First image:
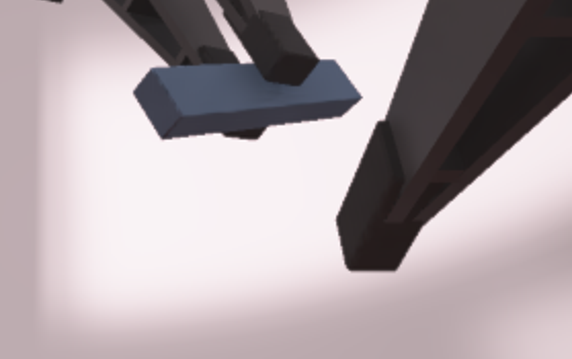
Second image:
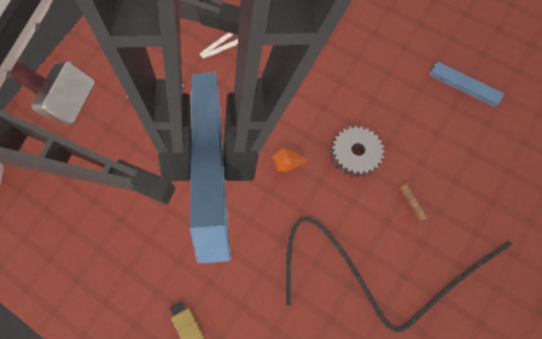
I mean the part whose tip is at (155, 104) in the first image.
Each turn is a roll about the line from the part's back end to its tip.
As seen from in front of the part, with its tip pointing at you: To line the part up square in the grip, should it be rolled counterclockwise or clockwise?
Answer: Counterclockwise
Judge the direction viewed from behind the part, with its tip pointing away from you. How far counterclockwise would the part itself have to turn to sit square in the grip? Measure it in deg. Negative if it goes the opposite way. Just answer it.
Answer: -7
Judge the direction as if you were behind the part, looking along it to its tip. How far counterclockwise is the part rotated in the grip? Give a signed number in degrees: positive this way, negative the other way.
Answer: +7
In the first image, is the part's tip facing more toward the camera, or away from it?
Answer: Toward
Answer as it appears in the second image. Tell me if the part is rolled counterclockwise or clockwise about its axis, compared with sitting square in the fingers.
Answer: Counterclockwise
